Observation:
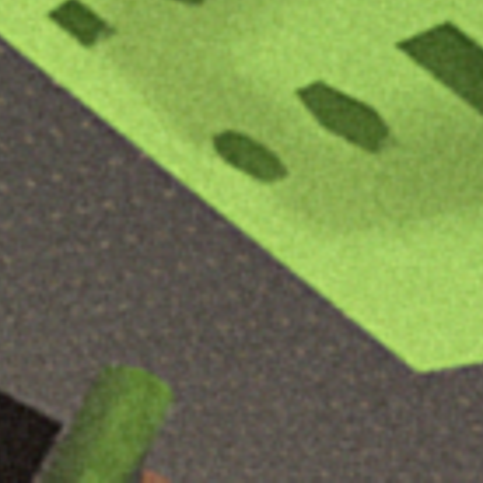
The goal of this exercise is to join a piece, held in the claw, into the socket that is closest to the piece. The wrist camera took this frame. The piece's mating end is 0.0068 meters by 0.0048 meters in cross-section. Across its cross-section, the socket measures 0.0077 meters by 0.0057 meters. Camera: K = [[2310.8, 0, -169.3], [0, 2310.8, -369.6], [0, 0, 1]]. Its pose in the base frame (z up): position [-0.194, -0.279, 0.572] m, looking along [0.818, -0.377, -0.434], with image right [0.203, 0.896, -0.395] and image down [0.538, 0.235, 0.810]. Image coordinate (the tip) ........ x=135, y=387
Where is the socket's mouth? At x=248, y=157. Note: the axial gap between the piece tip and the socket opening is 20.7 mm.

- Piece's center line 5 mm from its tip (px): x=106, y=443
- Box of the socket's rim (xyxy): [210, 131, 286, 183]
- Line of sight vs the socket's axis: 68.5 deg
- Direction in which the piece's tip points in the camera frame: [0.50, -0.57, 0.65]
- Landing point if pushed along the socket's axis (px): x=277, y=160
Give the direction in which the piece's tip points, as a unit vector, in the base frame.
[0.32, 0.07, -0.94]
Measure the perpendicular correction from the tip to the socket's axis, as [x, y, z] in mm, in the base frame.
[2.4, -2.5, -0.2]
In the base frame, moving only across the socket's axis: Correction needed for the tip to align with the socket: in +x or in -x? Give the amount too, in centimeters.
0.2 cm +x
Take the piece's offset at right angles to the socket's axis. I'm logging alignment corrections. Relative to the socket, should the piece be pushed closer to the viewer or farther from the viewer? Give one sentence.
It should be pushed farther from the viewer.
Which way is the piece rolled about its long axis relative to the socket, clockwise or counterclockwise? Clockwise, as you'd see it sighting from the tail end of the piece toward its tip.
Clockwise
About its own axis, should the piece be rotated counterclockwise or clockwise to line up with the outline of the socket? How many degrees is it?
30.2 deg counterclockwise
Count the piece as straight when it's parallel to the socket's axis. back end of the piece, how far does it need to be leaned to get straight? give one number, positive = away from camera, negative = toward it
+14.3°
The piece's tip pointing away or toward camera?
away
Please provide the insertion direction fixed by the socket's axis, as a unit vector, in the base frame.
[0.10, 0.19, -0.98]
